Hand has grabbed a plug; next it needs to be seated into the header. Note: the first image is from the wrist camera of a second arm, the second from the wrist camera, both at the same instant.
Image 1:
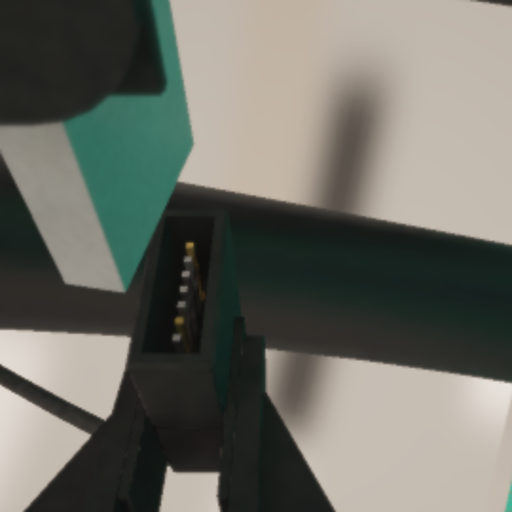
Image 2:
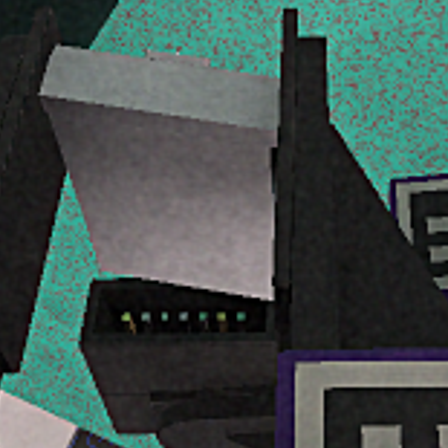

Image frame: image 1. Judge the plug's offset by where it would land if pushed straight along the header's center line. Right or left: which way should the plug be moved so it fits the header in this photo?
right
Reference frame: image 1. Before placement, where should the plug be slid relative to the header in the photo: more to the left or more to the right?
It should be slid more to the right.
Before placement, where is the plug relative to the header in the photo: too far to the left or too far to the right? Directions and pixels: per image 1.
It's too far to the left.
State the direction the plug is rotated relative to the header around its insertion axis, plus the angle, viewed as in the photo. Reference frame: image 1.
clockwise, 11.0°
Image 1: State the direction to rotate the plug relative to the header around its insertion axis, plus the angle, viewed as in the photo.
counterclockwise, 11.0°
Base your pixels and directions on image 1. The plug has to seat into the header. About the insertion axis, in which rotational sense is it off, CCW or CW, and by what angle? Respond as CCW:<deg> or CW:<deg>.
CW:11.0
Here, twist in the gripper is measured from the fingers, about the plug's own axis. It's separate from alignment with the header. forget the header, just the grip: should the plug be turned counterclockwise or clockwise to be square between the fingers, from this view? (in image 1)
counterclockwise
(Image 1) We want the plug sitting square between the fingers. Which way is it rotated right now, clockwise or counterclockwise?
Right now it's rotated clockwise, by 11.0°.
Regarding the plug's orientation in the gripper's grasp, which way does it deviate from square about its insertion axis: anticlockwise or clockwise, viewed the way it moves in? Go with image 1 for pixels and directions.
Clockwise
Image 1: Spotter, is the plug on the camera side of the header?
Yes
